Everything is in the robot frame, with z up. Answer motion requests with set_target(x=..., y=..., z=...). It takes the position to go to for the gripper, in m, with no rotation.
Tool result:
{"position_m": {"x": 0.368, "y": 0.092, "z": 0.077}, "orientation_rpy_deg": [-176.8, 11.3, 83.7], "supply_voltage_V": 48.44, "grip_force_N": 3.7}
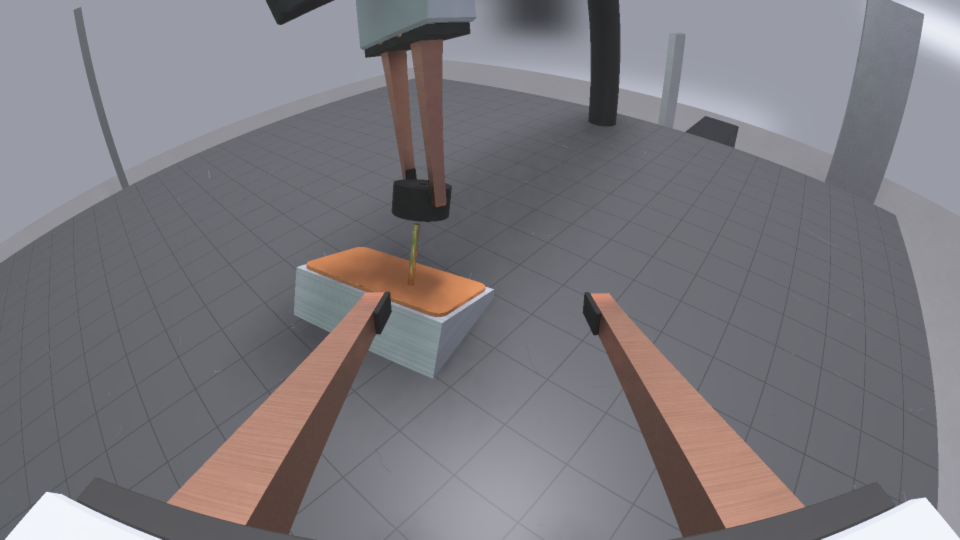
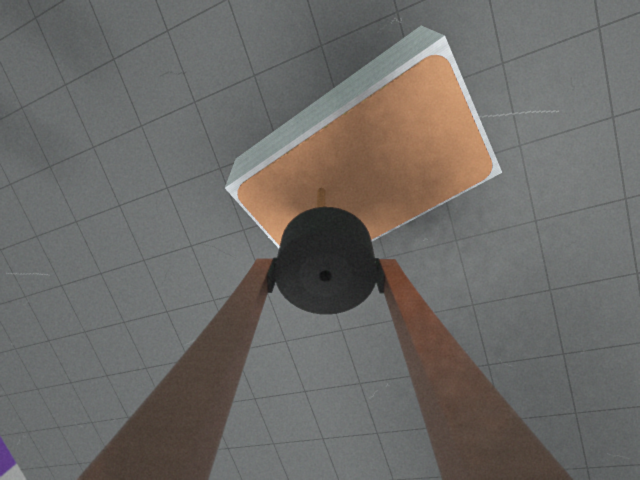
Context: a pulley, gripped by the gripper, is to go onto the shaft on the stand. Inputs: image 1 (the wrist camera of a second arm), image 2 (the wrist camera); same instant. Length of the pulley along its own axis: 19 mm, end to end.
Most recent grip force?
3.7 N
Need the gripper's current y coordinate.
0.092 m
